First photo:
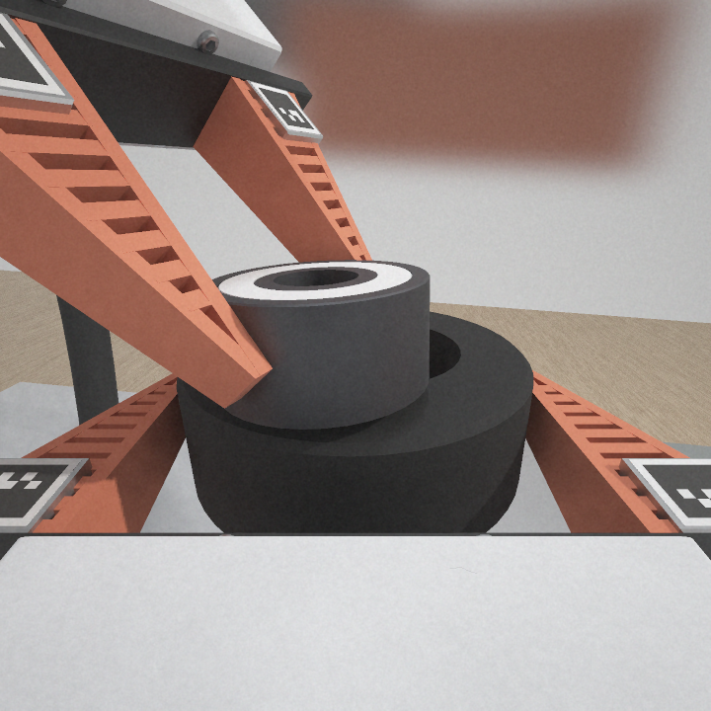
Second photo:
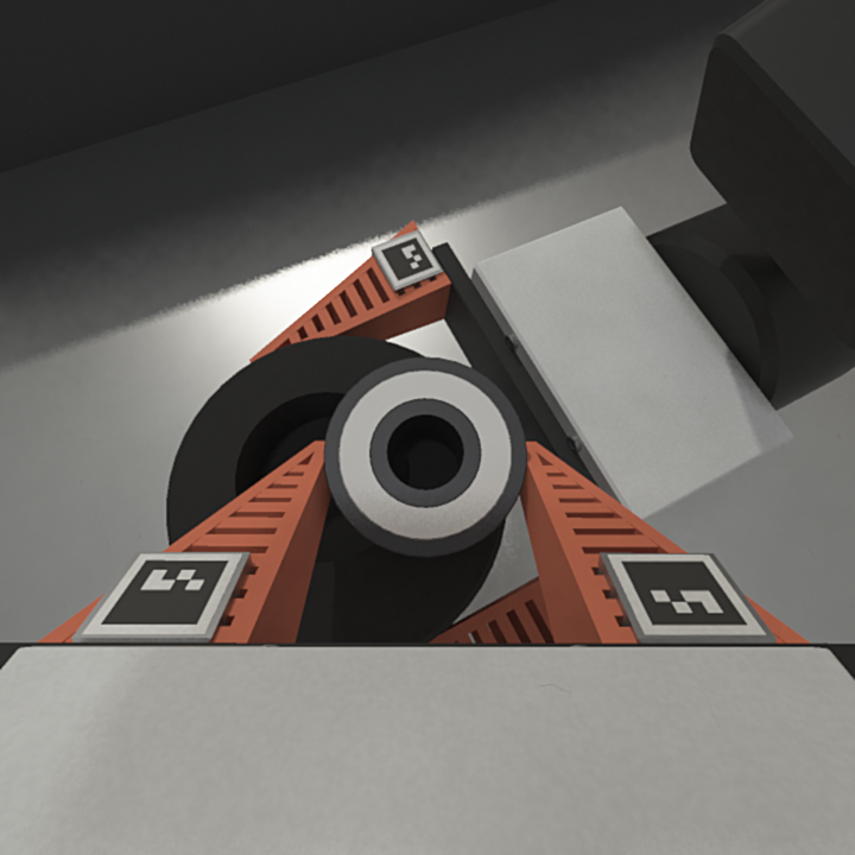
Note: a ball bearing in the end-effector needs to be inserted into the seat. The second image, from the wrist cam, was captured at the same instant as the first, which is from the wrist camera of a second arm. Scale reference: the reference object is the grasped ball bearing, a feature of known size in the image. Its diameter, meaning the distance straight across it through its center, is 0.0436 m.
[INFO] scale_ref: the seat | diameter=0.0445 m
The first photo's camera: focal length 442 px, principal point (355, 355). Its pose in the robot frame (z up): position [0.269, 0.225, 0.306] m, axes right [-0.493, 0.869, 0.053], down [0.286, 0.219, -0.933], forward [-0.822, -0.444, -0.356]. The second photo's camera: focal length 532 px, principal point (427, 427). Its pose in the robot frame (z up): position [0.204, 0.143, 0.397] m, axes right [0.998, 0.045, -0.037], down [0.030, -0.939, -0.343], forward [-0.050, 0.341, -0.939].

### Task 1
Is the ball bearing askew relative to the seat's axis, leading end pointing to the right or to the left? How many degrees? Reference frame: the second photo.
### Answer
Right, 0.9°
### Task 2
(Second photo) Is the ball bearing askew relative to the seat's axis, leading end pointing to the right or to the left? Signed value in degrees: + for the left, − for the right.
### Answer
-0.9
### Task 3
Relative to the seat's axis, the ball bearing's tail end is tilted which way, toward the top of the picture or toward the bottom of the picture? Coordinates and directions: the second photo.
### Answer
Down
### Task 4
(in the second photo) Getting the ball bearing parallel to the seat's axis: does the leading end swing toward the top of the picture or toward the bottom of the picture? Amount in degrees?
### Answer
Down, 2.5°
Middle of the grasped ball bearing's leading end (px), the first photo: (324, 376)
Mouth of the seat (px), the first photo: (374, 348)
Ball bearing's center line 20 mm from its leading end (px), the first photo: (316, 282)
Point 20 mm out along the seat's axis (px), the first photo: (373, 272)
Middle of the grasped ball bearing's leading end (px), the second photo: (425, 469)
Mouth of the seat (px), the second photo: (322, 473)
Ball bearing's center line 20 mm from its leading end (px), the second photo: (425, 452)
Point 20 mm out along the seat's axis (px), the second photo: (307, 453)
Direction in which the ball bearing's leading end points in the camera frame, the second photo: [0.00, 0.25, 0.97]
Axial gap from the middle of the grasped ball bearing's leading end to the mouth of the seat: 0.0031 m
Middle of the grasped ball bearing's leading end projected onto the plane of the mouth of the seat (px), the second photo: (425, 471)
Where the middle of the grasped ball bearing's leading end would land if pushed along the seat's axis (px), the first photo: (324, 389)
